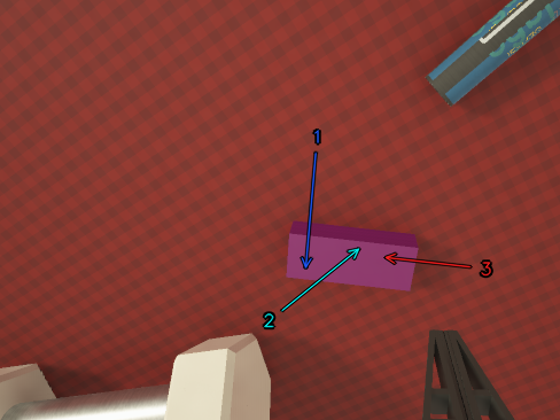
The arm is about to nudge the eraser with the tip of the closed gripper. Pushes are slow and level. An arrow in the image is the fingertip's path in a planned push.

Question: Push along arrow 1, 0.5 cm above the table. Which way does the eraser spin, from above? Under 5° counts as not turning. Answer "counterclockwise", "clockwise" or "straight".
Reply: counterclockwise
